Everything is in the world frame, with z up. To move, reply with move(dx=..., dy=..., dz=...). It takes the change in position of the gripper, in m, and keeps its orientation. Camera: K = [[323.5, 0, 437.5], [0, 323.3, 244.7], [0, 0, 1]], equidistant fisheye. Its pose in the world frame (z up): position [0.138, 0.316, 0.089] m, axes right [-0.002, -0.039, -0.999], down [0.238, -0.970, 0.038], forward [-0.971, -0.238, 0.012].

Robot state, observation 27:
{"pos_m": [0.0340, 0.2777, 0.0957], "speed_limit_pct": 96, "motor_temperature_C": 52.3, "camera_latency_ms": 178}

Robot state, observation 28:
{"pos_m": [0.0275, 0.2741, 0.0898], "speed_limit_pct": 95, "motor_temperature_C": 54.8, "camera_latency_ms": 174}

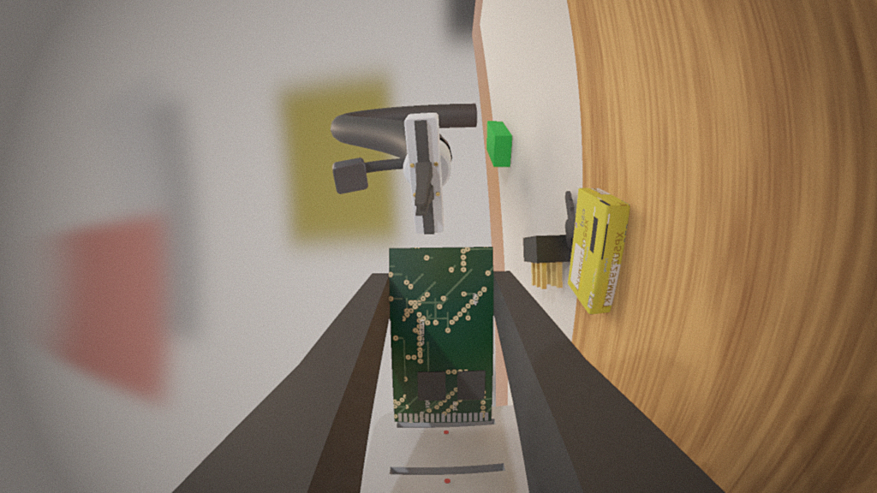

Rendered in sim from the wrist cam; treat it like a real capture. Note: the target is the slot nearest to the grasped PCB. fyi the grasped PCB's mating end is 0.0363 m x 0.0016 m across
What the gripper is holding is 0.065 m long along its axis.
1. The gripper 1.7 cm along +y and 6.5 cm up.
move(dx=0.0000, dy=0.0170, dz=0.0650)
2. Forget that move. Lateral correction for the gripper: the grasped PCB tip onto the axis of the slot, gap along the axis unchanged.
move(dx=-0.0021, dy=0.0000, dz=-0.0011)
